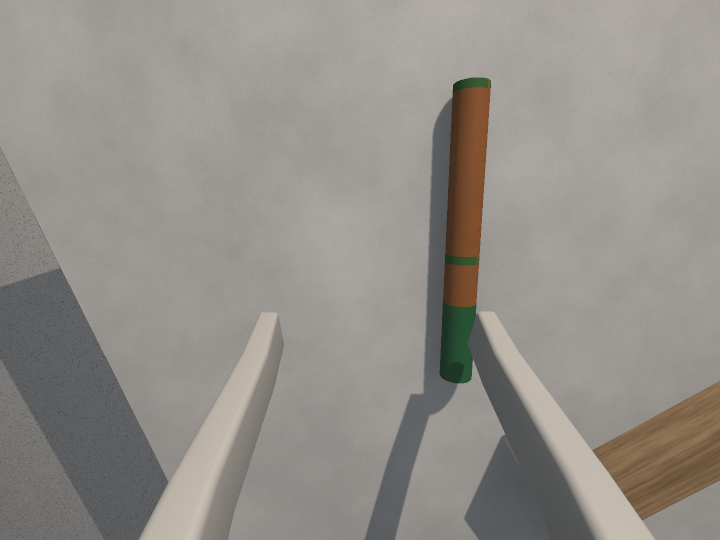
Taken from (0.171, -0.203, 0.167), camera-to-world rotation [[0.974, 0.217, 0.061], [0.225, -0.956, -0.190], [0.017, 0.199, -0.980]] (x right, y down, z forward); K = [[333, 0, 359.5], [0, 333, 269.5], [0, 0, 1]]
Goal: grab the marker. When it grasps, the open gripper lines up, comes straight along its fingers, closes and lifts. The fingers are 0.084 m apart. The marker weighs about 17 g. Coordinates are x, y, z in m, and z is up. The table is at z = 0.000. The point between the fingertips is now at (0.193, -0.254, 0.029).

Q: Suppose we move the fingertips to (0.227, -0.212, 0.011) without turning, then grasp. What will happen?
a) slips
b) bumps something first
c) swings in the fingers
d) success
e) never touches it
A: d
